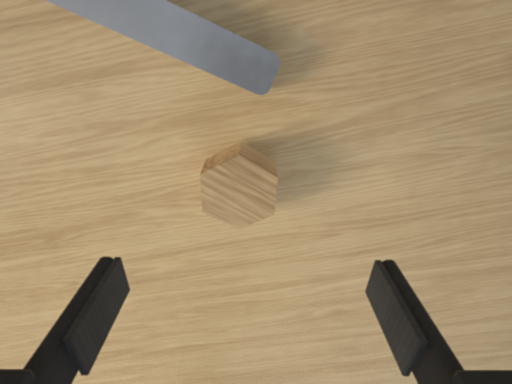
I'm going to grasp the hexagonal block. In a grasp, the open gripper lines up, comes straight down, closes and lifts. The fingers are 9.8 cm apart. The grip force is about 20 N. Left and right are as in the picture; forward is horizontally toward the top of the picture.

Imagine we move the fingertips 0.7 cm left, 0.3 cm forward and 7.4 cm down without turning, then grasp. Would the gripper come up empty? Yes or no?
No
